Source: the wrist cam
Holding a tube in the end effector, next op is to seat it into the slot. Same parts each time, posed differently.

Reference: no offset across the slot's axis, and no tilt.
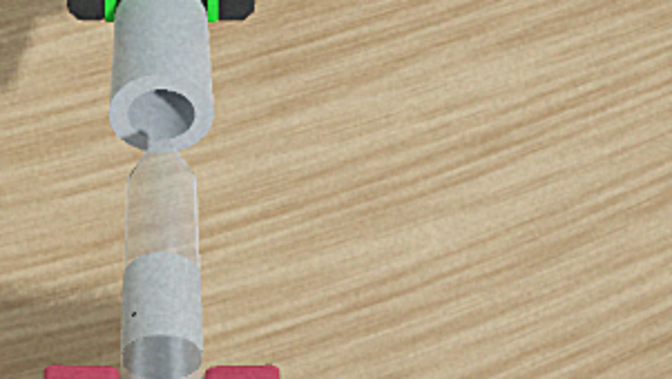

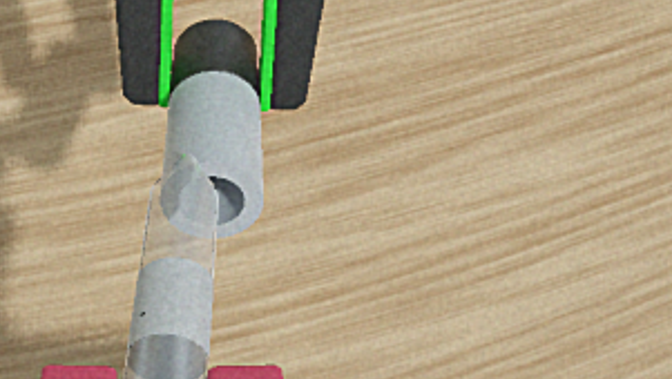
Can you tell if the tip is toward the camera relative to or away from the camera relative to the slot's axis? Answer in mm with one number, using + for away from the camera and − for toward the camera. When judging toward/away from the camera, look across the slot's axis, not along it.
-8.7
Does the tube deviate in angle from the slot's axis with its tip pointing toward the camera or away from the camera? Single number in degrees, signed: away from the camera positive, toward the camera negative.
0
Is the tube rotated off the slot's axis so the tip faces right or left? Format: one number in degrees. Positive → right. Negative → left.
1
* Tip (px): [187, 159]
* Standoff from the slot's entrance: 0.2 mm

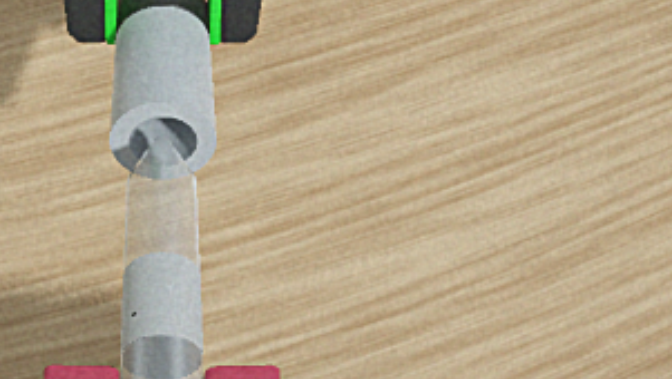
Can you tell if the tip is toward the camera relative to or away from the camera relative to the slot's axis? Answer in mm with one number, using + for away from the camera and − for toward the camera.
-1.5
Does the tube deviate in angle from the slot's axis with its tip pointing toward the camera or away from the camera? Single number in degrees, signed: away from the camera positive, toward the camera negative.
0
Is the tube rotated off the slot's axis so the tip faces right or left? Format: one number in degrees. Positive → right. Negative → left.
0
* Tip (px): [161, 142]
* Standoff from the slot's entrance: 1.7 mm

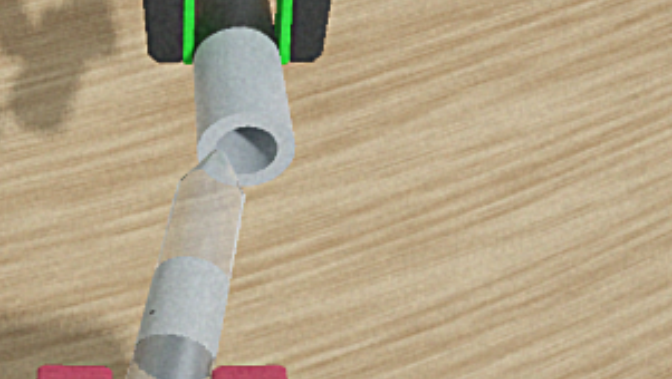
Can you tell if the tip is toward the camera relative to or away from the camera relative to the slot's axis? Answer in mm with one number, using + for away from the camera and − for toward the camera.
-9.3
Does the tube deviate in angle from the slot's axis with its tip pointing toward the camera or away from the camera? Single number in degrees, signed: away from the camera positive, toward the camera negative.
2
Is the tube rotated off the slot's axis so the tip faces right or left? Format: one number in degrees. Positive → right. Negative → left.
10
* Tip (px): [218, 155]
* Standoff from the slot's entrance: 11.3 mm

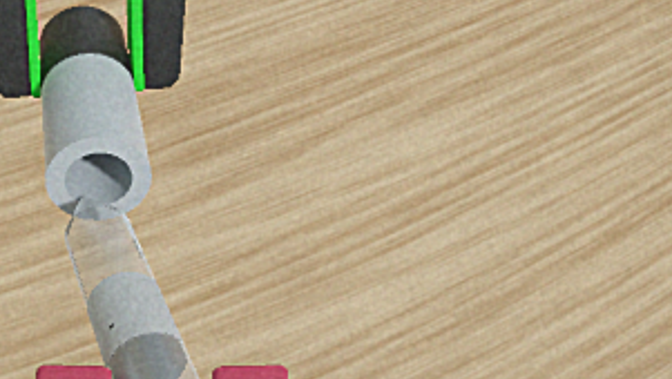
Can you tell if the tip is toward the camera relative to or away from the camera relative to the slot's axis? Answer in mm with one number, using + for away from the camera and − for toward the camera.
4.1
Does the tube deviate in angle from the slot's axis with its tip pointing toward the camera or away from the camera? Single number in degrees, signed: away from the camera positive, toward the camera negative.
7
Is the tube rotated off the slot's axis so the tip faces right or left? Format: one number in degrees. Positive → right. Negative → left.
-8
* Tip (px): [86, 203]
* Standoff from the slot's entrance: 0.4 mm

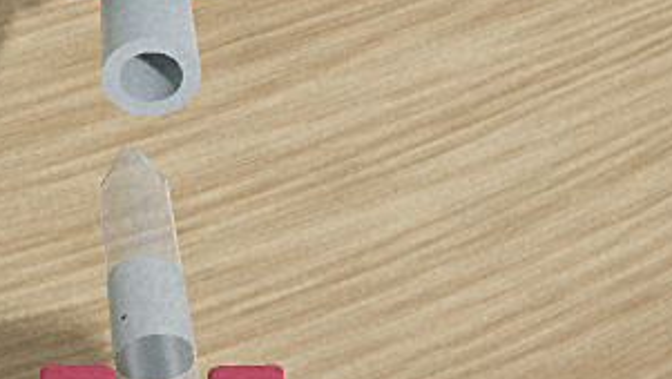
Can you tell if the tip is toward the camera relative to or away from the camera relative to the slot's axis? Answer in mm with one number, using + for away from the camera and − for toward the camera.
1.0
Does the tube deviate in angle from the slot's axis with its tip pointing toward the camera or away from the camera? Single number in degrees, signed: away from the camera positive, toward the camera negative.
1
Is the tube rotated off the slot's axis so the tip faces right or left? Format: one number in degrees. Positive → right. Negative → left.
-3
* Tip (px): [128, 150]
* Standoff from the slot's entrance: 16.7 mm

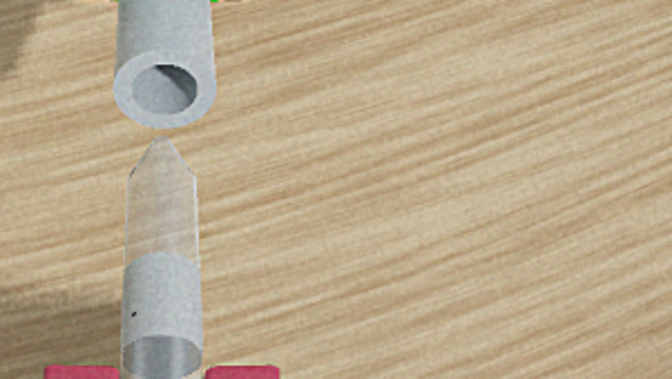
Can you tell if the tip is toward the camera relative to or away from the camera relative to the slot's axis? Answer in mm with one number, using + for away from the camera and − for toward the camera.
1.6
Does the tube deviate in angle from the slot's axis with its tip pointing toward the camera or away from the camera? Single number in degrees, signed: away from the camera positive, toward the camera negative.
0
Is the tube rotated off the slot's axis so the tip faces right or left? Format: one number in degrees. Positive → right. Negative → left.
0
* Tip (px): [161, 142]
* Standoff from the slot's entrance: 10.7 mm

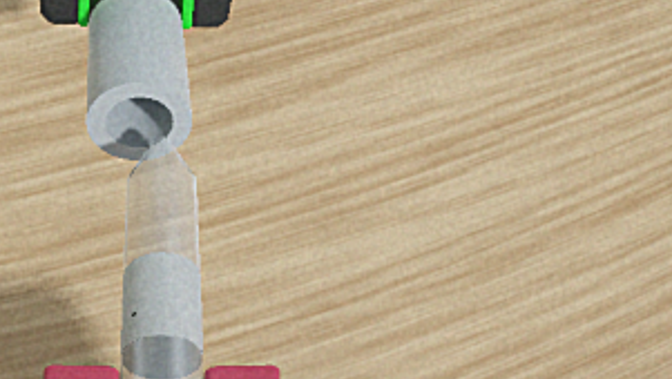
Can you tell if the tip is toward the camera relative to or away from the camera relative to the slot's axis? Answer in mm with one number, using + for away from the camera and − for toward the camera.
0.2
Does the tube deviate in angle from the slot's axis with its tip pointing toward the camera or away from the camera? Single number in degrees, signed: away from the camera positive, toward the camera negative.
0
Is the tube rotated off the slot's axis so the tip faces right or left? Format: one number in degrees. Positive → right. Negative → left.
3
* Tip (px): [161, 142]
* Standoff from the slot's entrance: 4.6 mm
